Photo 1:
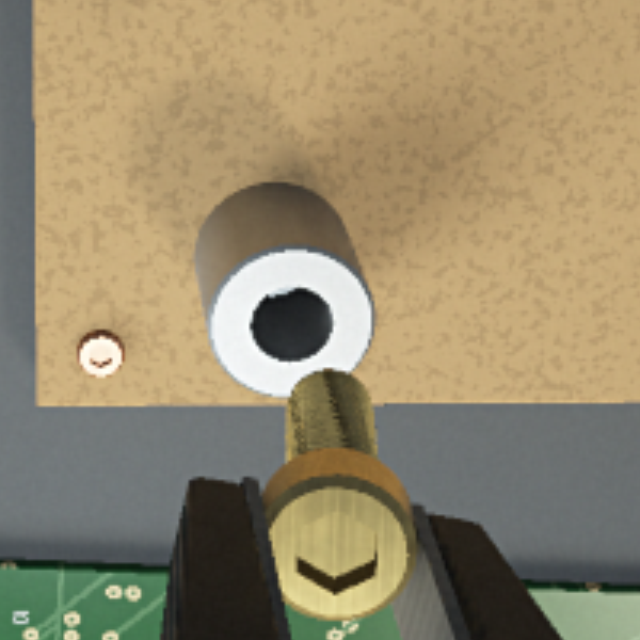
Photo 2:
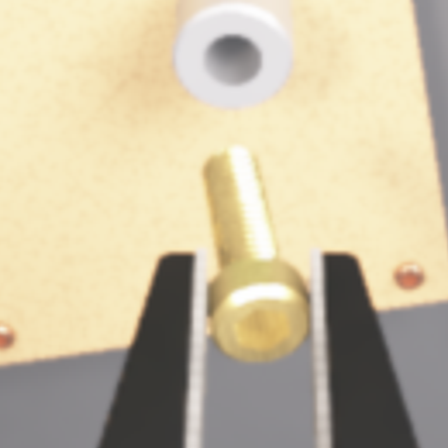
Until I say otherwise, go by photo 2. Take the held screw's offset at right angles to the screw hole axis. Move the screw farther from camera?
No
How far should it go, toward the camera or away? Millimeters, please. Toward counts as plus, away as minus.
+2.0 mm
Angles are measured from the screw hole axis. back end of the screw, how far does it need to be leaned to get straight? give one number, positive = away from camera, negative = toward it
-3.8°
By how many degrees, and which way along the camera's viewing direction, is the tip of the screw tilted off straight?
3.8° toward the camera
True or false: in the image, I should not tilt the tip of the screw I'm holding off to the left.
True
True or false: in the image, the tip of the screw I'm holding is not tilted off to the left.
False
